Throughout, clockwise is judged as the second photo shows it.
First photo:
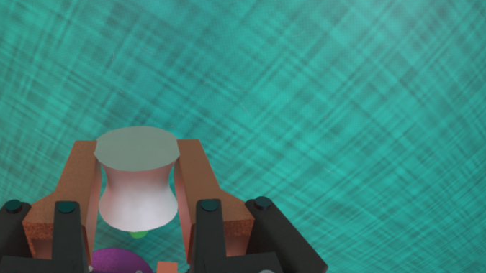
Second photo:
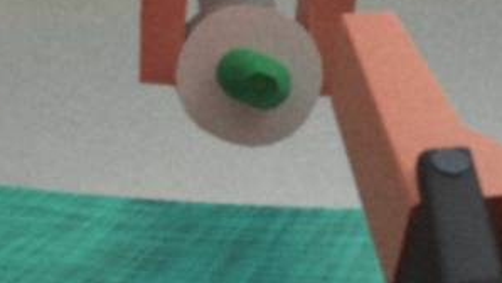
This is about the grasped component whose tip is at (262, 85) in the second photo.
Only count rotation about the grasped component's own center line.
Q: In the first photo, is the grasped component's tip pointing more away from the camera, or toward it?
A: away
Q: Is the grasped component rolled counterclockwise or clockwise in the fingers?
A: clockwise
